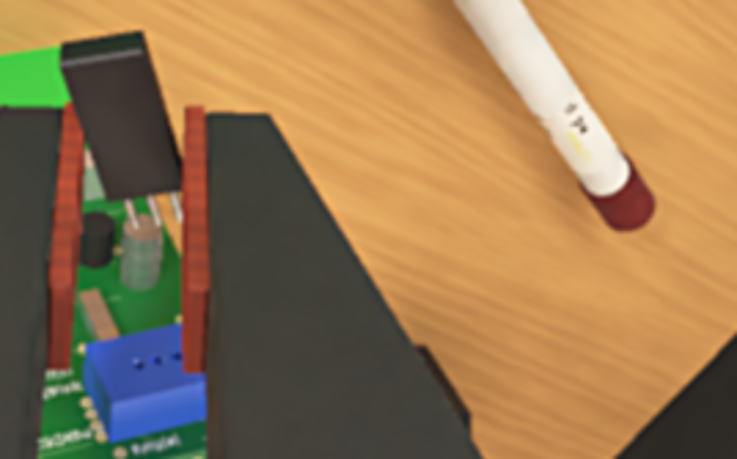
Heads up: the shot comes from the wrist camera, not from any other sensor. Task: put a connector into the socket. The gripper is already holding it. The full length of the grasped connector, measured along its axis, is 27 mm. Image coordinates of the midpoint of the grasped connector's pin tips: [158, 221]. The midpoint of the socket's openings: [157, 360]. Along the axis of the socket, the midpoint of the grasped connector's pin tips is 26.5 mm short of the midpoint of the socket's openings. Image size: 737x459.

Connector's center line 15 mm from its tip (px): [127, 129]
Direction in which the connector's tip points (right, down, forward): [0.17, 0.72, 0.67]
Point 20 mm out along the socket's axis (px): [169, 238]
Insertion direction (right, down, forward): [-0.10, 0.81, 0.57]
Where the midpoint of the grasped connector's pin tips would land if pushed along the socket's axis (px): [143, 387]
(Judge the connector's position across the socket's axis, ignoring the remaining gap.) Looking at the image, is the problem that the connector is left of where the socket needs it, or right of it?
It's left of it.
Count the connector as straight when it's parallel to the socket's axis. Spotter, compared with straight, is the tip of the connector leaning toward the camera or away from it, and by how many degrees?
Away from the camera, 8°
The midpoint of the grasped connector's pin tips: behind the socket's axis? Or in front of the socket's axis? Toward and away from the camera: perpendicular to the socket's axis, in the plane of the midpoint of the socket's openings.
In front
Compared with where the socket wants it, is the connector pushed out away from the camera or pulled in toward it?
Pulled in
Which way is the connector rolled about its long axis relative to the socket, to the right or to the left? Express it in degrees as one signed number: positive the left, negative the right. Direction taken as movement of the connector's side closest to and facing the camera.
21
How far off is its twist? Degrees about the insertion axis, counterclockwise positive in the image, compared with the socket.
-21
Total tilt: 18°
